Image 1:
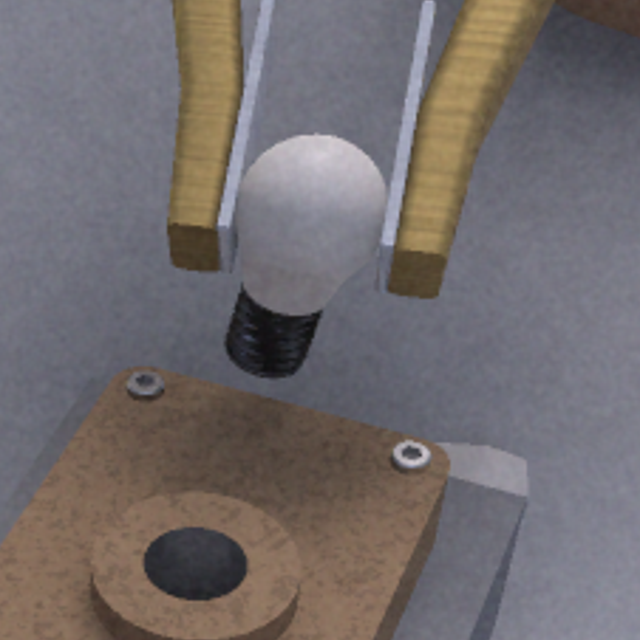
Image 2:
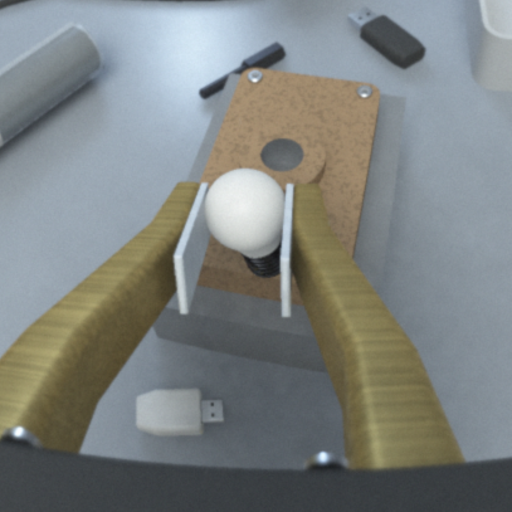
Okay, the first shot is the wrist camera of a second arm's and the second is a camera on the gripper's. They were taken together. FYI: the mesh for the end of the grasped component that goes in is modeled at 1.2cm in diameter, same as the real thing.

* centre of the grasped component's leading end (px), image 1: [263, 353]
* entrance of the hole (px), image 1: [195, 563]
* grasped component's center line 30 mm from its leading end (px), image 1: [321, 179]
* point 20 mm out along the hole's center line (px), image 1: [203, 448]
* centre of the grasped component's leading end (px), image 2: [268, 259]
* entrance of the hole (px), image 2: [282, 154]
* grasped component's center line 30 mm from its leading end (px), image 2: [240, 197]
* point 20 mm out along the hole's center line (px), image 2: [280, 110]
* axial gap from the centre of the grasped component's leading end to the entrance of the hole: 4 mm
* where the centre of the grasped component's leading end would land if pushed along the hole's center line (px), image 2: [269, 266]
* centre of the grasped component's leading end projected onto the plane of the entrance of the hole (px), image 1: [261, 373]

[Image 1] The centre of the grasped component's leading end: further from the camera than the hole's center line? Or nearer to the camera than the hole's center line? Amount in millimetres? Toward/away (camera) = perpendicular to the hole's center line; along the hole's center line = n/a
further, 40 mm

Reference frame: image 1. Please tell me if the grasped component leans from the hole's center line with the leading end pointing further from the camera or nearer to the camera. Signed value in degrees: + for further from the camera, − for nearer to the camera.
0

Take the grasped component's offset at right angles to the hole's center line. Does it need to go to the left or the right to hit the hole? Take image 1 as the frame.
left

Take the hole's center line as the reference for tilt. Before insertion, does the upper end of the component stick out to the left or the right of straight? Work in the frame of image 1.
right

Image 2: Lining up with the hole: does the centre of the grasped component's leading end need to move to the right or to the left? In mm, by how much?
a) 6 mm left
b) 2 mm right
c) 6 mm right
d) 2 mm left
c

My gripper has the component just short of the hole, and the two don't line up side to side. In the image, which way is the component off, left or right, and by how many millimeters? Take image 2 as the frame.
Left, 6 mm
